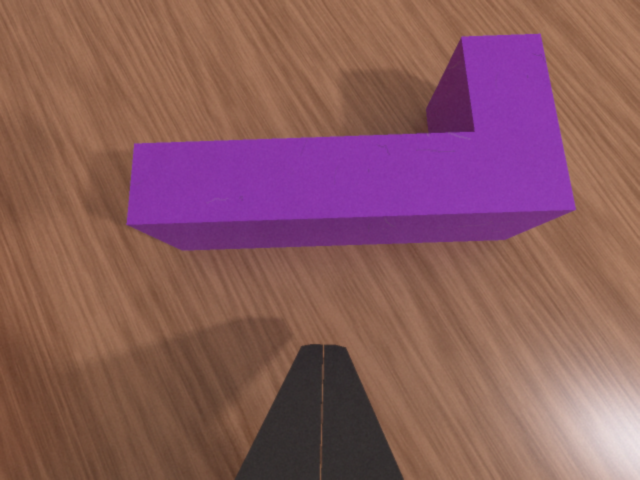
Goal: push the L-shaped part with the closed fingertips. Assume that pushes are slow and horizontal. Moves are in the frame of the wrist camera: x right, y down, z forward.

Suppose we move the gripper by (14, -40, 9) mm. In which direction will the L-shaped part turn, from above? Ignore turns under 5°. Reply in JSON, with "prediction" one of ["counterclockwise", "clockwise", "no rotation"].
{"prediction": "no rotation"}
